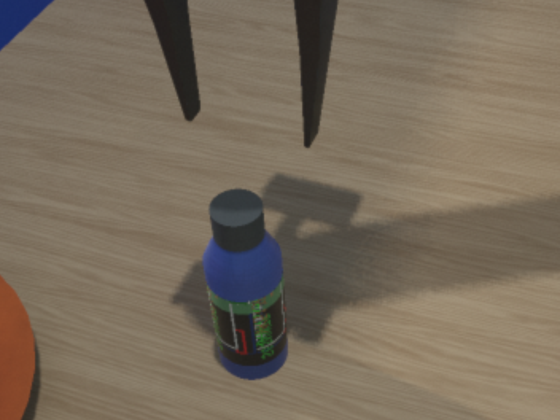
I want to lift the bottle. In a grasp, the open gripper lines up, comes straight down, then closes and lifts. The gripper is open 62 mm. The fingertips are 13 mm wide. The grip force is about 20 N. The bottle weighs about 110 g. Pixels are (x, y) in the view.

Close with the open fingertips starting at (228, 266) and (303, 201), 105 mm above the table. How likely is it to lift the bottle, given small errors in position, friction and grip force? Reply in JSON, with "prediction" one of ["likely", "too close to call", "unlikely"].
{"prediction": "too close to call"}
